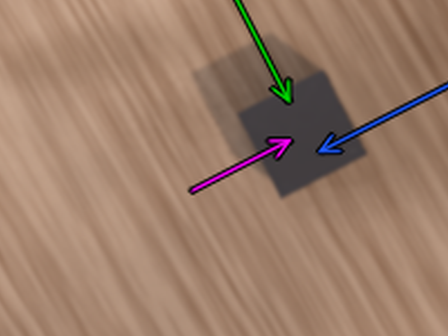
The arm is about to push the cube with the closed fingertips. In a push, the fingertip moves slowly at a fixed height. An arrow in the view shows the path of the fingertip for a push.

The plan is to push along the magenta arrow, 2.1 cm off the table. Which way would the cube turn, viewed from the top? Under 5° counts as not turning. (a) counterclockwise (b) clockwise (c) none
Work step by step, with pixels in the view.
The push goes from (192, 190) to (289, 140).
In the view, it goes mostly right.
The center of mass is at (304, 133).
The push's line passes through the center of mass.
Pushing right, through the center of mass, slides it with almost no turn.
Answer: c
